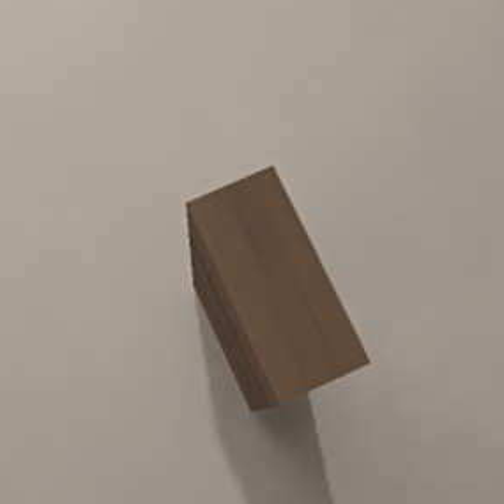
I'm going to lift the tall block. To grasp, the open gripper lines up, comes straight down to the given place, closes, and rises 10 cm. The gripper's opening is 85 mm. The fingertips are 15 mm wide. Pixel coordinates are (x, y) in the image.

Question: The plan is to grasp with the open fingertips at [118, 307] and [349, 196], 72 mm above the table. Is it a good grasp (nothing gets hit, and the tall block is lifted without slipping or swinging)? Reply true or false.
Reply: true
